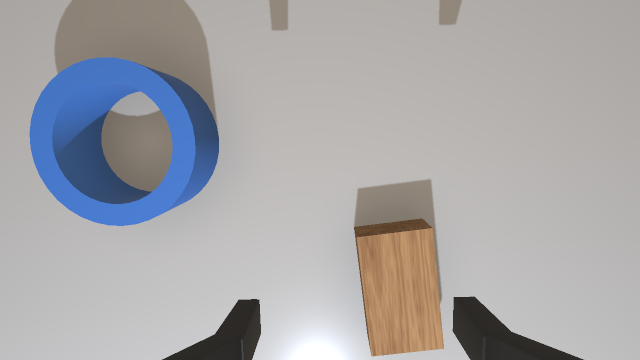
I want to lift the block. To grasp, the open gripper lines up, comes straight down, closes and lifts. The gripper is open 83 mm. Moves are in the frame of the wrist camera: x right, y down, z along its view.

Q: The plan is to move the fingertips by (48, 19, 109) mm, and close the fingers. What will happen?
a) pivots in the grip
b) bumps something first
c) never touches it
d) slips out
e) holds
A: e
